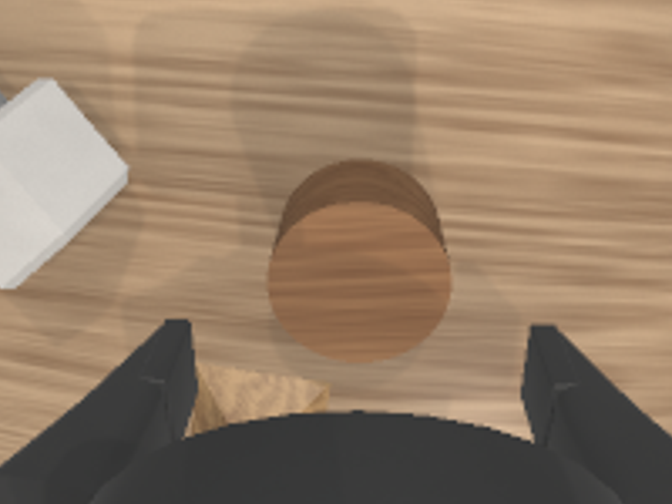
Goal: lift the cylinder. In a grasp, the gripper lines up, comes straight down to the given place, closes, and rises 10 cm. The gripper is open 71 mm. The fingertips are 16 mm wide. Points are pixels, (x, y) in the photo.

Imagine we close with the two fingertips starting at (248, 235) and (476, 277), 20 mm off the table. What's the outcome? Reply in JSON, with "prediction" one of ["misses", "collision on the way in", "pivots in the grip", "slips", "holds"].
{"prediction": "holds"}
